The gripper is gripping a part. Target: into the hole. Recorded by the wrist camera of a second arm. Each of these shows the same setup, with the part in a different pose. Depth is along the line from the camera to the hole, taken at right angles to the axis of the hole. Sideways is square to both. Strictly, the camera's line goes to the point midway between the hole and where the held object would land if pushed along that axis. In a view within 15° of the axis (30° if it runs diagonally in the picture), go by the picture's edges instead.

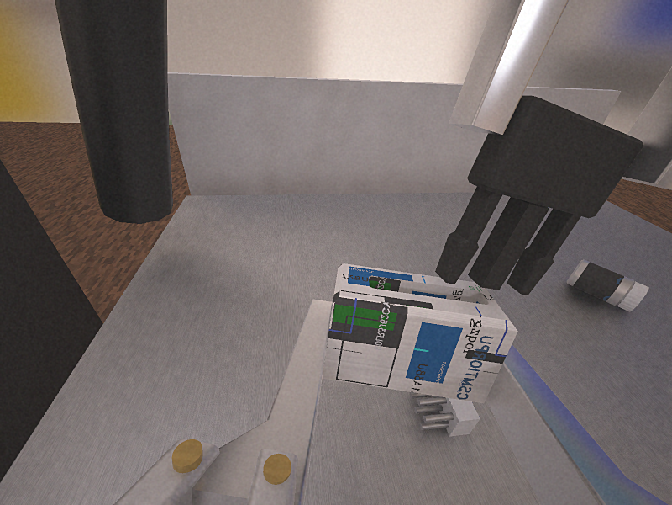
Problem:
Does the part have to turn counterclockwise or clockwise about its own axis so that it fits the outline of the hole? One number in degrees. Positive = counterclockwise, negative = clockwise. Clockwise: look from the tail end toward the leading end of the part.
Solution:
-16
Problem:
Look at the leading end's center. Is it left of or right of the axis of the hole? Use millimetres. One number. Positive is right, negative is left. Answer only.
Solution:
+15
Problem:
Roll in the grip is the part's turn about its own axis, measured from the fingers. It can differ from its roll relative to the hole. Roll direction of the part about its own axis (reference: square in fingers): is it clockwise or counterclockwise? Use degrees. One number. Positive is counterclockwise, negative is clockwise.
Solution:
+13
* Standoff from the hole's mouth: 4 mm

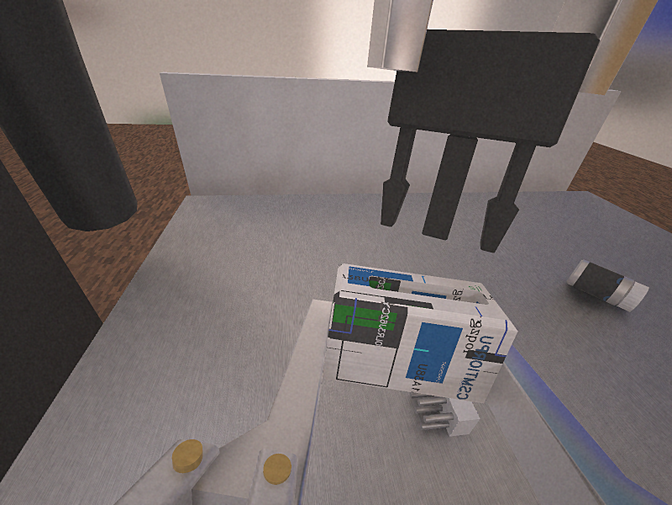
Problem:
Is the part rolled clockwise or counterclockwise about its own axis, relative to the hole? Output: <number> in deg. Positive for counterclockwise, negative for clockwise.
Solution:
-19
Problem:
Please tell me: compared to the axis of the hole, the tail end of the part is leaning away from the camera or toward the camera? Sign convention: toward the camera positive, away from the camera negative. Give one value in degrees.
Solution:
0
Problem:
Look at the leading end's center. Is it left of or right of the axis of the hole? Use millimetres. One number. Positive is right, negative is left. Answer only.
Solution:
-2
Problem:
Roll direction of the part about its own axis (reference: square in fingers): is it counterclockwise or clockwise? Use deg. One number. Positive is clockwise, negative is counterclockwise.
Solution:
+30
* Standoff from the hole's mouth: 18 mm

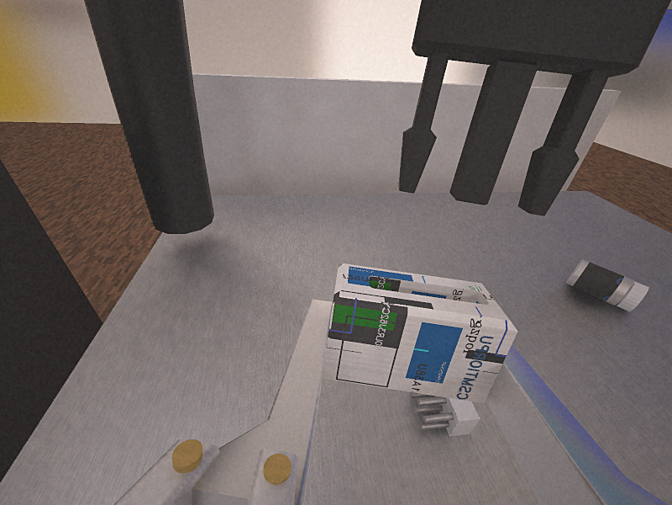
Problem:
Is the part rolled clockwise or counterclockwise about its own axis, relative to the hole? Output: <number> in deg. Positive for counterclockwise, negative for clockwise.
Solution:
-6
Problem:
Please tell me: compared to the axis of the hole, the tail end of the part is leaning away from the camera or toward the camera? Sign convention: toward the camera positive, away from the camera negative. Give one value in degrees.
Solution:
0
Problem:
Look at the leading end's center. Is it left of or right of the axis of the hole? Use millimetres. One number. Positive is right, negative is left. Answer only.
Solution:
+3
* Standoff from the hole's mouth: 32 mm

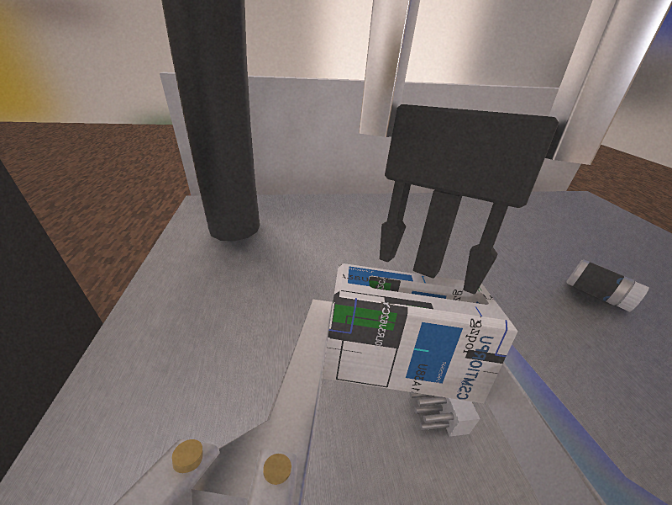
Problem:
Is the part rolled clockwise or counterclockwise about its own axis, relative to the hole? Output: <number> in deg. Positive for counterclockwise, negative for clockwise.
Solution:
-29
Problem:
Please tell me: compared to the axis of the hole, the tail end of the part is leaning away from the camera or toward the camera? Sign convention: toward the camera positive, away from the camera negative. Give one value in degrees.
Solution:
0
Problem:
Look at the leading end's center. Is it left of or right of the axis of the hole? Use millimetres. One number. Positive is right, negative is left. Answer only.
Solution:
-2
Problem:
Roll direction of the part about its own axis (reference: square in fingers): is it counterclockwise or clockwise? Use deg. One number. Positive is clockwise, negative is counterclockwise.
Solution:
+15
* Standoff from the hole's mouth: 3 mm

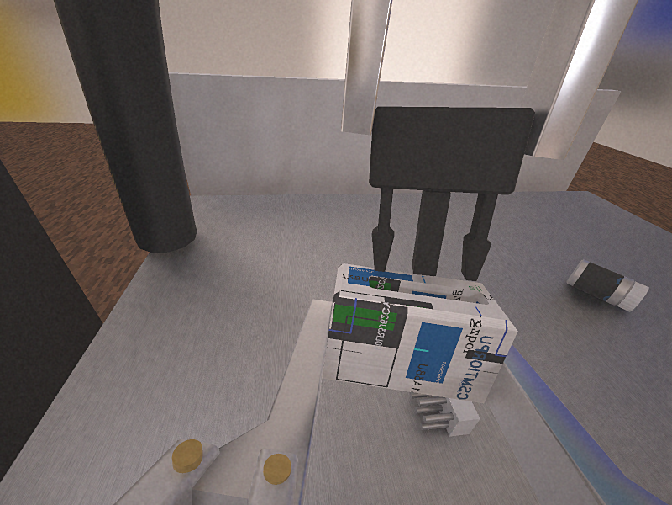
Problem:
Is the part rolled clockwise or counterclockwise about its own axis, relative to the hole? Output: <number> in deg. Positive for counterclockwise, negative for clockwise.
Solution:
-6
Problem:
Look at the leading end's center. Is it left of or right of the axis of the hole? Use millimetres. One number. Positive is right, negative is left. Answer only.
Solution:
-3
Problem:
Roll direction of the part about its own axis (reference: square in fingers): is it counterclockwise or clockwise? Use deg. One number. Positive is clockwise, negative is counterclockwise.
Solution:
+5
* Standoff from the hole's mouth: 3 mm

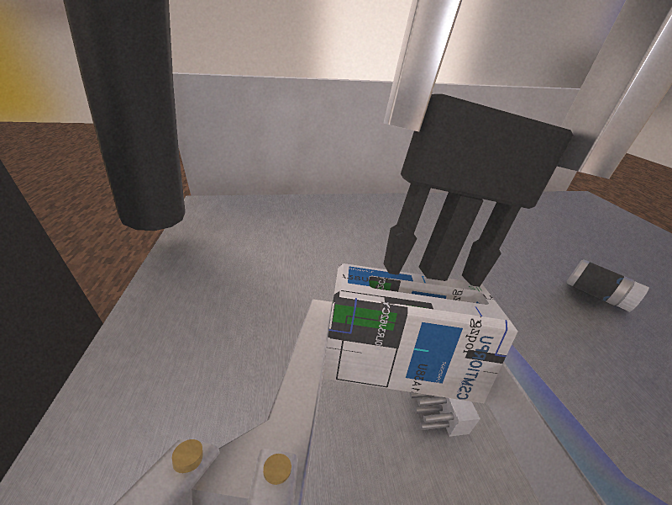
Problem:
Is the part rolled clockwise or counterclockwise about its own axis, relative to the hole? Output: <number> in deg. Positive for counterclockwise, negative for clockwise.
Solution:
+11
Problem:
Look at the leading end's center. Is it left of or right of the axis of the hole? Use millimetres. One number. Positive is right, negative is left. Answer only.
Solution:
0
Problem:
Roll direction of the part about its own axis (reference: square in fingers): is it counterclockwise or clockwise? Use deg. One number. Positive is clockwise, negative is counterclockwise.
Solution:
-11
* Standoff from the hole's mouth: 3 mm

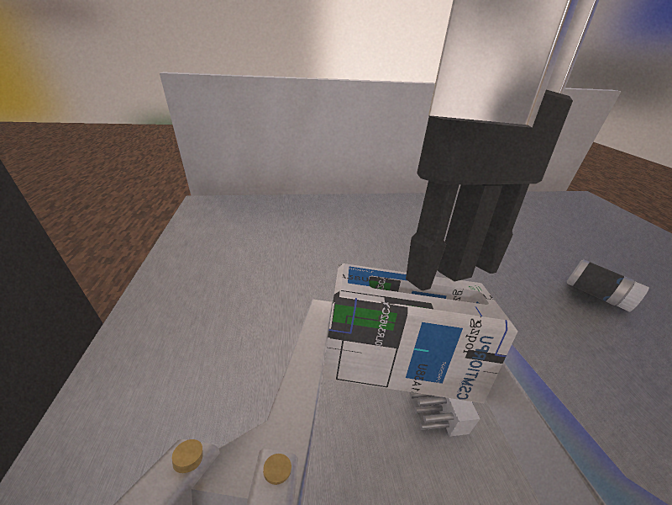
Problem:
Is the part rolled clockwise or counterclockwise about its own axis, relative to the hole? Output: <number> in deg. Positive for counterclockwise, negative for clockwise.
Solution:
+33
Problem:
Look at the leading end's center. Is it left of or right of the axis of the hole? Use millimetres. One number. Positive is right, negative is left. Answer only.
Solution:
+6
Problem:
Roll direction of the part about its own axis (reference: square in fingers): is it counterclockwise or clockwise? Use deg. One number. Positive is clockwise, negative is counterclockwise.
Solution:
+24
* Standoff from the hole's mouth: 8 mm

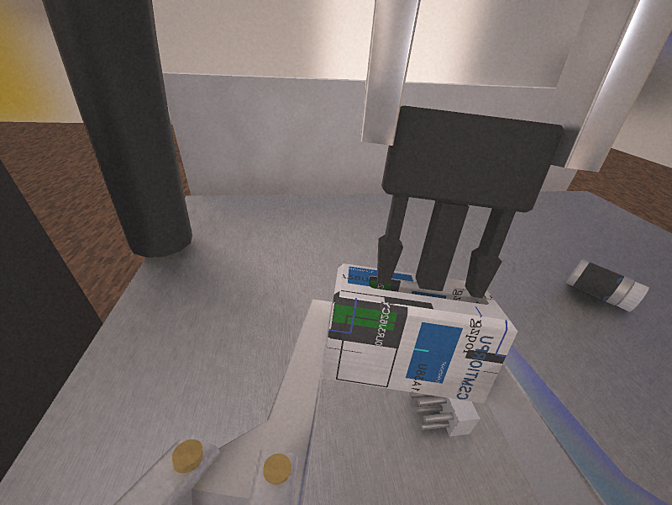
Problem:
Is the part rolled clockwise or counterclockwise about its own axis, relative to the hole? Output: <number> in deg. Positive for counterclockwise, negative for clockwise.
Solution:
0
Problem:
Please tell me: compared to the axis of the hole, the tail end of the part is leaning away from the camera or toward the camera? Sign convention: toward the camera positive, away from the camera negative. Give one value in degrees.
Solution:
0
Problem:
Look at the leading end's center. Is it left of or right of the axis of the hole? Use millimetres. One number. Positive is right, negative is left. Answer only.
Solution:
0
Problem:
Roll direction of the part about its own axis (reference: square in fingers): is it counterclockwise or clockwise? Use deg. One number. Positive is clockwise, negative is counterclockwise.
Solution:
0
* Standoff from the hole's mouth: 2 mm
